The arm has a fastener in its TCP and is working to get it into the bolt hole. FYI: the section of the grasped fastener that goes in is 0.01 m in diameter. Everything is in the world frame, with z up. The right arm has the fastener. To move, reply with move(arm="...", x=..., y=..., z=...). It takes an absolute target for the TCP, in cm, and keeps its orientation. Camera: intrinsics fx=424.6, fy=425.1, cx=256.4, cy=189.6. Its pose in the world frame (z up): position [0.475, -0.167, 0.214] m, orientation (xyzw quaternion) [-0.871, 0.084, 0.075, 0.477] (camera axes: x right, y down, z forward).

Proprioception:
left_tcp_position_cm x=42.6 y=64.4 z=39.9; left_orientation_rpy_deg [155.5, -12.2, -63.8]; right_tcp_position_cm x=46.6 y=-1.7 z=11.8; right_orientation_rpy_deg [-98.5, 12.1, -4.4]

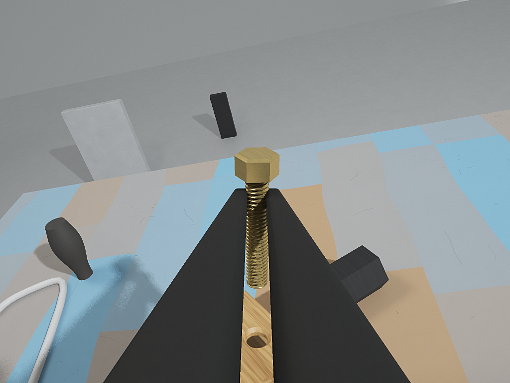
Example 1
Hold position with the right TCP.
move(arm="right", x=46.6, y=-1.7, z=11.8)
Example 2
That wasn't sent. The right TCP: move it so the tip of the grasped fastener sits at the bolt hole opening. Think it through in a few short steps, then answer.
Now at x=46.6 y=-1.7 z=11.8
Move by x=-0.7 y=-0.4 z=-3.1
x: 46.6 - 0.7 = 45.9
y: -1.7 - 0.4 = -2.1
z: 11.8 - 3.1 = 8.7
=> move(arm="right", x=45.9, y=-2.1, z=8.7)
